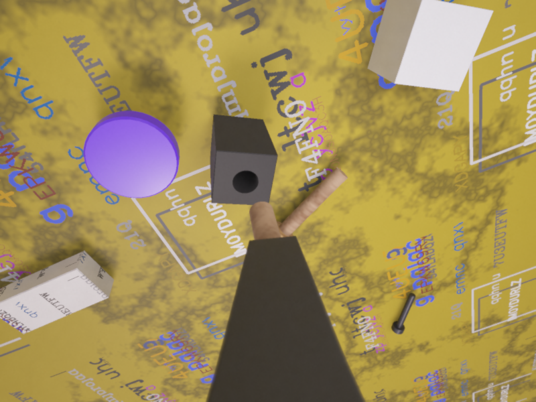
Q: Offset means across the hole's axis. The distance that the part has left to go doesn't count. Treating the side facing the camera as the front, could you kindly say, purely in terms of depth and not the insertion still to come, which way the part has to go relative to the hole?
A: Toward the back

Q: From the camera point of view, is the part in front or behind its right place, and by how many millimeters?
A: In front, 1.1 mm

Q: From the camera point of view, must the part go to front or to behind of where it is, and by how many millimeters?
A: To behind, 1.1 mm

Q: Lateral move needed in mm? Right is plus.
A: -3.8 mm

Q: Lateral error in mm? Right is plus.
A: 3.8 mm
